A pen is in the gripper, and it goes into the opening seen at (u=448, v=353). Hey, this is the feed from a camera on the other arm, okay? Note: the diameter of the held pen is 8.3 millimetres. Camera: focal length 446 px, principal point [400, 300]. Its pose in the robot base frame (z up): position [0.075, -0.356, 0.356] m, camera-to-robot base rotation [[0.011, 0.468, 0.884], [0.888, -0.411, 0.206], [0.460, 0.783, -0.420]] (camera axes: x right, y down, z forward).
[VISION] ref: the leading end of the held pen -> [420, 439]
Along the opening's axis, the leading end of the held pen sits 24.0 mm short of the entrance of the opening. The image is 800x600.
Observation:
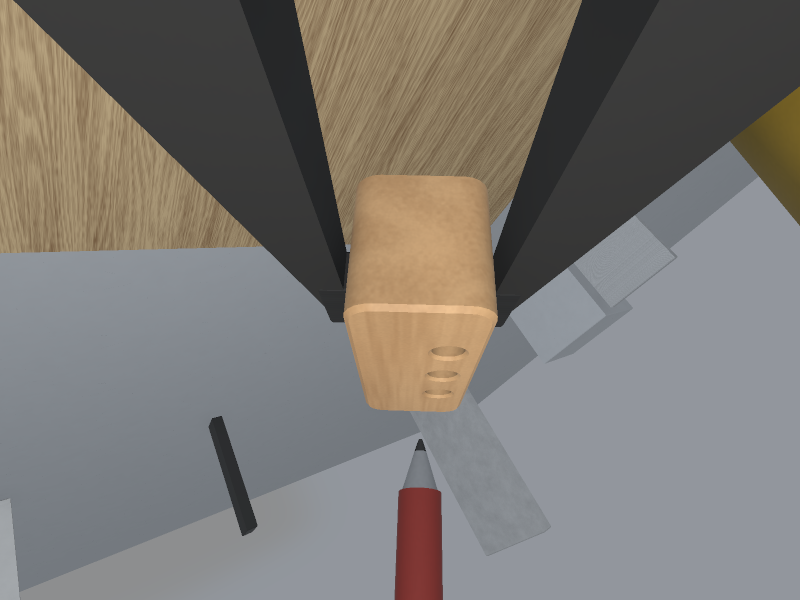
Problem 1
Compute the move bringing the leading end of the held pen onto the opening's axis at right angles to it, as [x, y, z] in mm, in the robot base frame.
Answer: [13.0, 6.4, 3.6]
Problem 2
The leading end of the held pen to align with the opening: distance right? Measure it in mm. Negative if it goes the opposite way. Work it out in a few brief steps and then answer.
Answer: Leading end at [420, 439], opening at [448, 353]
Gap along the axis ≈ 24.0 mm
Pushed straight in, it lands at [421, 332]
Its miss has a component of 26.6 px left
Scale that way ≈ 4.1 px/mm
Offset = 26.6 / 4.1 = 6.5 mm
=> +6.5
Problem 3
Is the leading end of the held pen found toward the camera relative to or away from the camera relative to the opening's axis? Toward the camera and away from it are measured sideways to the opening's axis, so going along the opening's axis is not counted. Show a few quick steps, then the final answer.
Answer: Leading end at [420, 439], opening at [448, 353]
Gap along the axis ≈ 24.0 mm
Pushed straight in, it lands at [421, 332]
Its miss has a component of 20.9 px toward the camera
Scale that way ≈ 1.56 px/mm
Offset = 20.9 / 1.56 = 13.4 mm
=> Toward
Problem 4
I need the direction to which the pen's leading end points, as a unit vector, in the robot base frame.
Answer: [0.12, 0.49, -0.86]
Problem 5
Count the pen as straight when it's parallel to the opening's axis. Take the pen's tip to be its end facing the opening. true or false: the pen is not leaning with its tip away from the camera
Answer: false
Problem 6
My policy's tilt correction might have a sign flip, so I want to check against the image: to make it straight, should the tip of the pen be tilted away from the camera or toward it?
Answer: The tip should be tilted toward the camera.
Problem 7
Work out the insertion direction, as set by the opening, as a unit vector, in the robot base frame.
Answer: [0.00, 0.49, -0.87]
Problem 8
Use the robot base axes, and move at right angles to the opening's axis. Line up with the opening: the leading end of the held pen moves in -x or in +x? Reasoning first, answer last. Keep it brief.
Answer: Move right ≈ 6.5 mm, along [-0.06, 0.87, 0.49]
Move away from the camera ≈ 13.4 mm, along [1.00, 0.05, 0.03]
x: 6.5 × -0.06 + 13.4 × 1.0 = 13.0 mm
=> +x
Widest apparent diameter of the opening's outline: 34 px
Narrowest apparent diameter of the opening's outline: 12 px
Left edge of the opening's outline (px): [431, 353]
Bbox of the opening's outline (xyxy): [431, 347, 465, 359]
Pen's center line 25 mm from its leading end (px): [418, 582]
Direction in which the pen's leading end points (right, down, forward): [0.04, -0.82, 0.57]
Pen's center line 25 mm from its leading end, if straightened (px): [419, 582]
